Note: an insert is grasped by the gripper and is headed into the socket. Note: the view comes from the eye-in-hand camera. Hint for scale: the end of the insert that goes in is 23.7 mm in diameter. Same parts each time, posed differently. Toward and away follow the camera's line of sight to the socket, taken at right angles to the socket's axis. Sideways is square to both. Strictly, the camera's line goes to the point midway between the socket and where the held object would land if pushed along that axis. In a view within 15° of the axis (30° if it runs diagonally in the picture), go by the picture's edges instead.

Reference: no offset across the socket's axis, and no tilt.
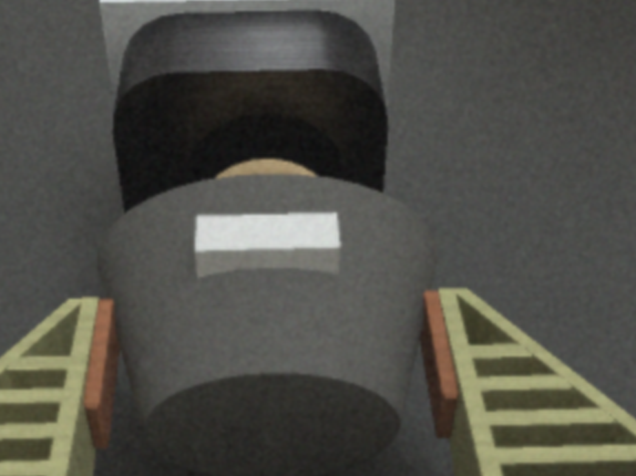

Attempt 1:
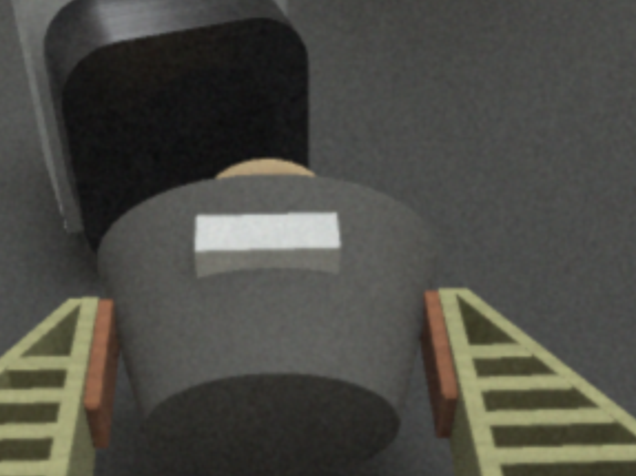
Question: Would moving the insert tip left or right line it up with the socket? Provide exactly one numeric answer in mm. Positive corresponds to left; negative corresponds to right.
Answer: 3
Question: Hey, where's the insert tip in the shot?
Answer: (266, 215)

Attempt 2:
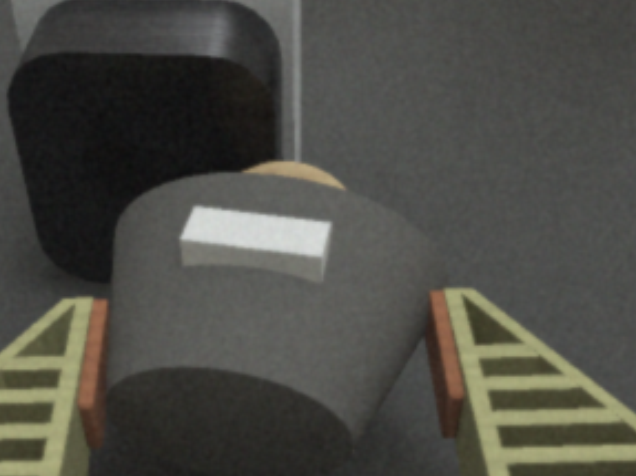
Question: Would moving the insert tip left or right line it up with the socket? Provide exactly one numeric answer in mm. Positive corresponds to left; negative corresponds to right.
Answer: 21
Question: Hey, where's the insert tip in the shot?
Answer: (292, 218)

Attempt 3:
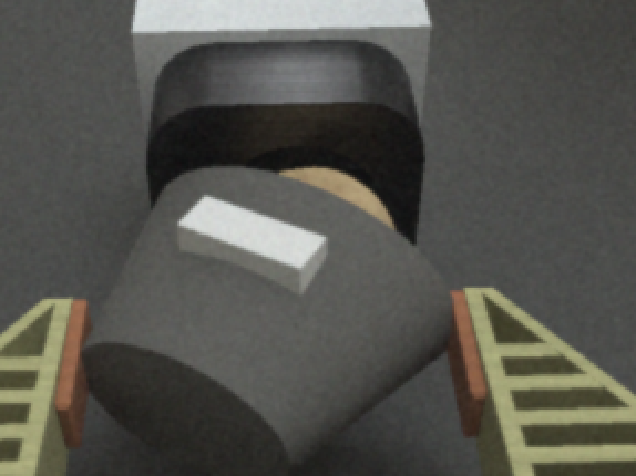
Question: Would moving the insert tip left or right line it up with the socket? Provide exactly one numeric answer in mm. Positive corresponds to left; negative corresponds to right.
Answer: 5
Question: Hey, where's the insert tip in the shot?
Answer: (334, 227)
